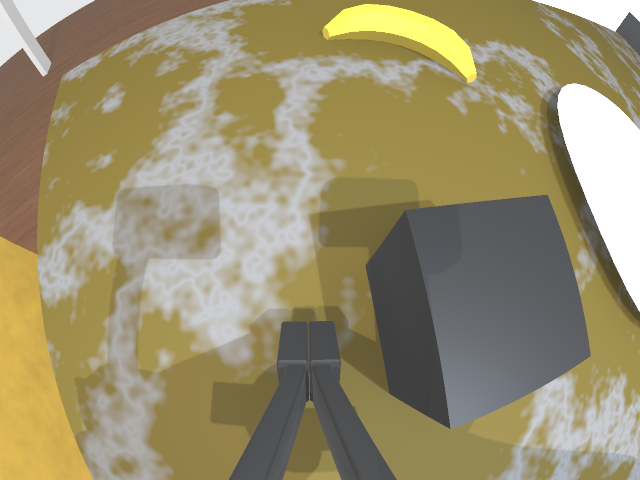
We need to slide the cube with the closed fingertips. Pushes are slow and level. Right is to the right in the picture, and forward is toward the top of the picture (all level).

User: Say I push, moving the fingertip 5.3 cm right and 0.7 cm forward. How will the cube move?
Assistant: It slides along with almost no turn.

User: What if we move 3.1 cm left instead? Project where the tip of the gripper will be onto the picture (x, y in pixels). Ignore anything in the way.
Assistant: (229, 339)

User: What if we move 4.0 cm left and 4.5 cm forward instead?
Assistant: (217, 231)

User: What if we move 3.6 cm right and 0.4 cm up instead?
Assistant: (401, 339)

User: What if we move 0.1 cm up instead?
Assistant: (308, 342)
